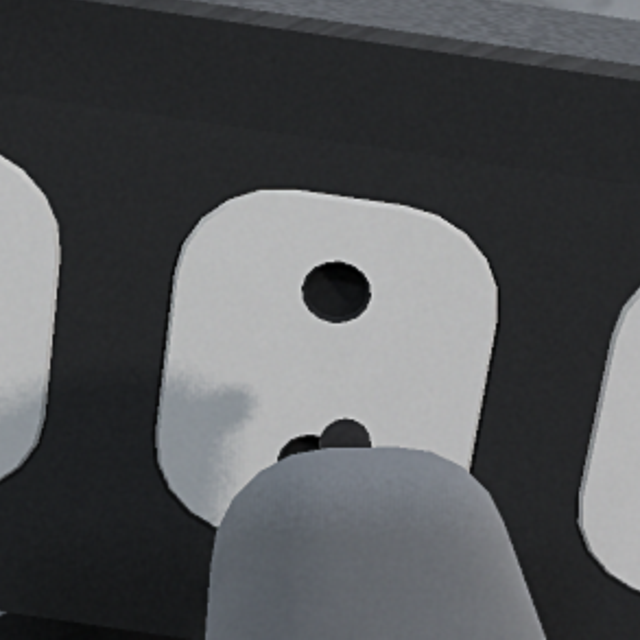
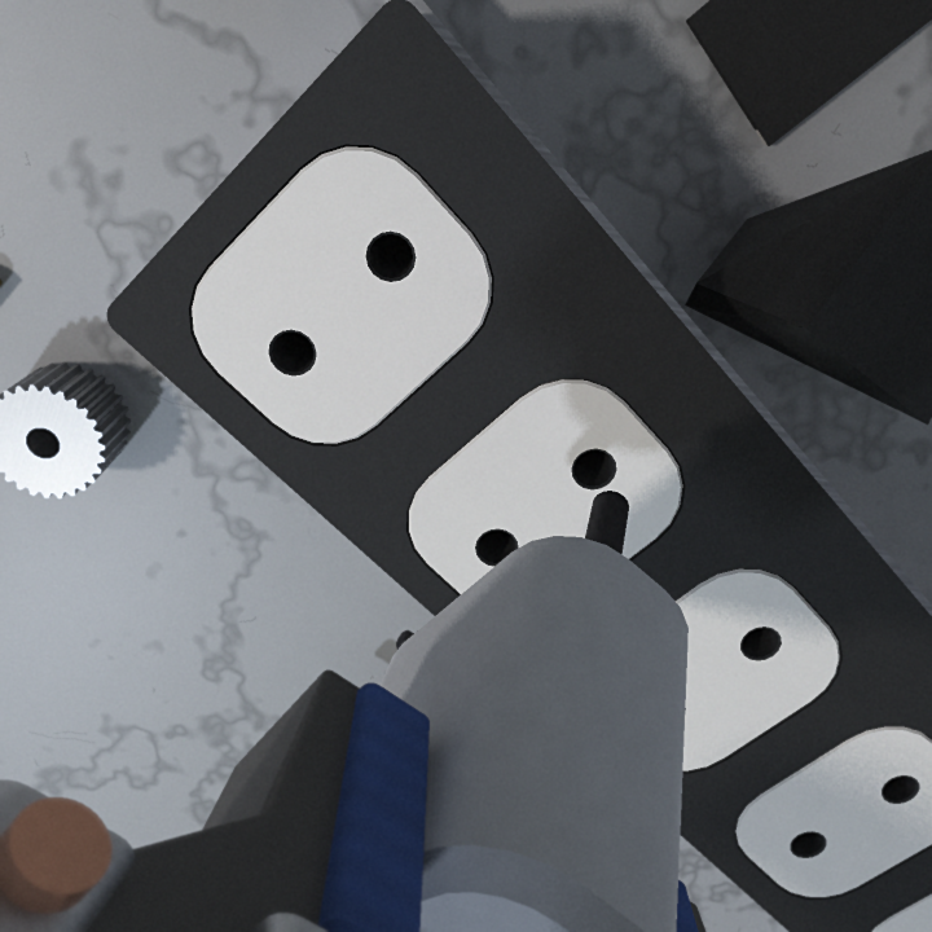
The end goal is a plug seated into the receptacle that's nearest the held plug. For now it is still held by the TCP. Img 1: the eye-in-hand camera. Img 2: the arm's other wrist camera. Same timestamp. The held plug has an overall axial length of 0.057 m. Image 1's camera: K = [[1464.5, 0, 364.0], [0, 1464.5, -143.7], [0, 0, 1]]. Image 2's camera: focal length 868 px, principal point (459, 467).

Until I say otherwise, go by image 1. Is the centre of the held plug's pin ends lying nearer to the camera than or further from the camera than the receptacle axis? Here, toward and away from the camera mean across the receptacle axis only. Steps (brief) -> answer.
Image 1: tip at (343, 556), receptacle at (323, 379)
Image 2: tip at (558, 546), receptacle at (544, 509)
Let g be the gap along the axis, d the offset away from image 1's camera, and s the offset to the right in image 1
s ≈ 3.3 mm
In image 1 it looks 13.6 mm out along the axis: 0.57 g + 0.82 d - 0.02 s = 13.6
In image 2 it looks 4.9 mm out along the axis: 0.46 g - 0.49 d - 0.74 s = 4.9
Solving: g = 19.4 mm, d = 3.2 mm
Answer: Further
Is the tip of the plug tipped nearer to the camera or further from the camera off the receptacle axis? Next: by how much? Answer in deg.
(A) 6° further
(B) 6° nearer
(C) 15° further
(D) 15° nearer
C
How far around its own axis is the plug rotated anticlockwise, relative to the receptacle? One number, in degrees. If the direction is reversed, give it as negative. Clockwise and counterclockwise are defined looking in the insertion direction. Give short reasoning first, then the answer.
Across its tip, its midline runs from (318, 557) to (368, 555)
Matched to the receptacle, that would run from (319, 553) to (368, 558)
So it's rolled about 7° anticlockwise
Answer: 7
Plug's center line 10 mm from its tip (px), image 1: (351, 618)
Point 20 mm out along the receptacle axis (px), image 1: (306, 525)
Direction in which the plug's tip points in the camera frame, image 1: [-0.07, 0.00, 1.00]
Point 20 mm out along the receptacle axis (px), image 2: (558, 580)
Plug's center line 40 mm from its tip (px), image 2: (488, 813)
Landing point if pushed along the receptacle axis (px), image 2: (544, 481)
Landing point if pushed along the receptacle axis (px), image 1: (355, 411)
